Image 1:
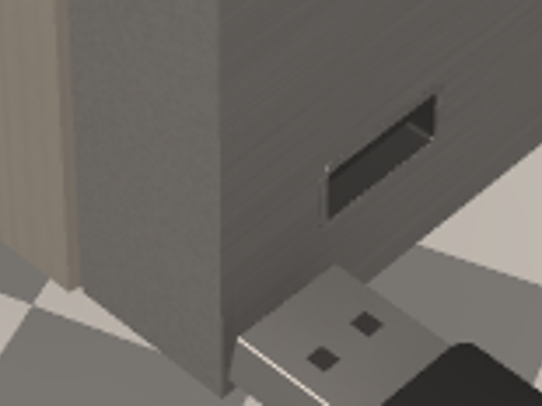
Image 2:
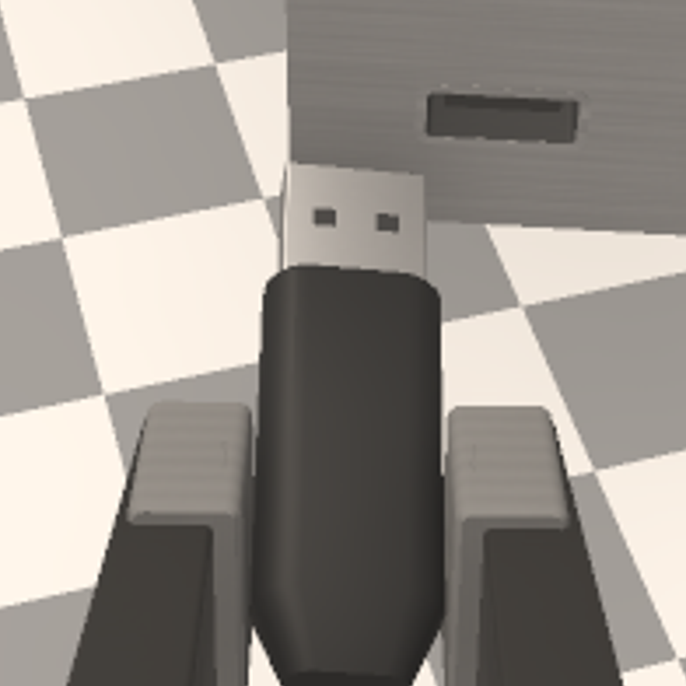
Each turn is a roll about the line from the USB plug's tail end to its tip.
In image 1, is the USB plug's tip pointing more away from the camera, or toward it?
away

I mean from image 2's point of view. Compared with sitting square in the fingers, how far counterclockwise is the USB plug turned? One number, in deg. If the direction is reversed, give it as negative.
-7

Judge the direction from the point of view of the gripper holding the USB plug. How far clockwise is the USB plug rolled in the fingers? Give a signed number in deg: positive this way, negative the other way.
7

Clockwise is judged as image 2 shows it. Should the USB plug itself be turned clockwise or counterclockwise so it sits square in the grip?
counterclockwise

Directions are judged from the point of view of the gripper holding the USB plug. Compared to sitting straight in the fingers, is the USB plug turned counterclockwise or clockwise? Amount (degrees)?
7° clockwise
